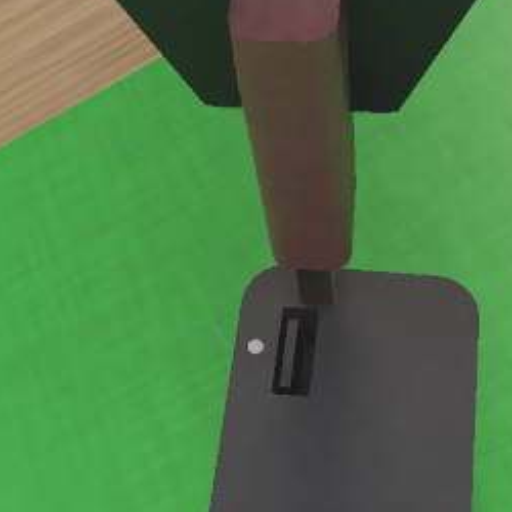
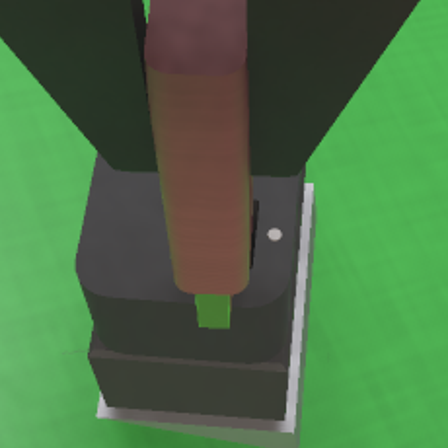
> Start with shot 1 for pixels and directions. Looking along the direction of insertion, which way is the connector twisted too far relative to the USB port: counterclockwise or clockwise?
counterclockwise
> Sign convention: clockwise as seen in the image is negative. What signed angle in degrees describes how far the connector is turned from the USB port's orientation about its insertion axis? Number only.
3
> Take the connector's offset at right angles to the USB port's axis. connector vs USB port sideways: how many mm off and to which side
4.6 mm, right
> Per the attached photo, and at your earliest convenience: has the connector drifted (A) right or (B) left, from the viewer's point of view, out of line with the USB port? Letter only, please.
A
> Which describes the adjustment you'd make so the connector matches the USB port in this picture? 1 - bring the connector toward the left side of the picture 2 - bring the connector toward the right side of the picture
1
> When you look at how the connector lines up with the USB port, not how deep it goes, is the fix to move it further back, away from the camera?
No
